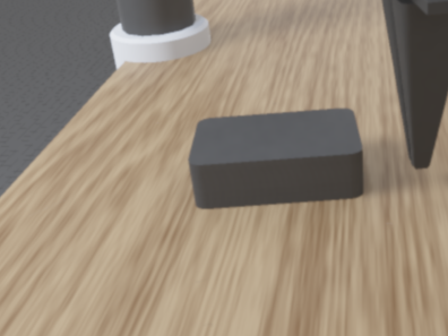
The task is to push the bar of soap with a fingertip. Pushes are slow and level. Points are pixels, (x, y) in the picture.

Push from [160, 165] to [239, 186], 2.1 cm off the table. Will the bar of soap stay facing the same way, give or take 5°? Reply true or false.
false
